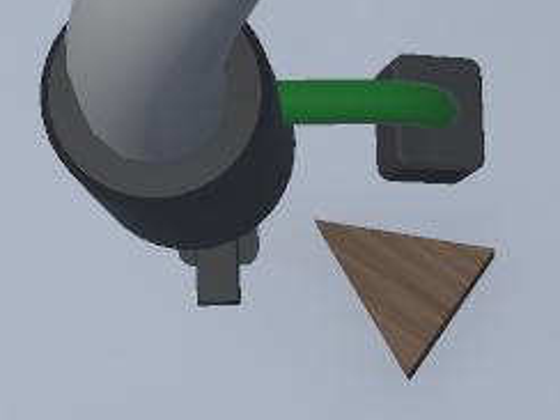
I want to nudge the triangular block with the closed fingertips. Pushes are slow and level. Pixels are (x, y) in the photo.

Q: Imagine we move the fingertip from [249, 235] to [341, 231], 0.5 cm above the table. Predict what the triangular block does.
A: It slides, and turns clockwise by about 10° (seen from above).
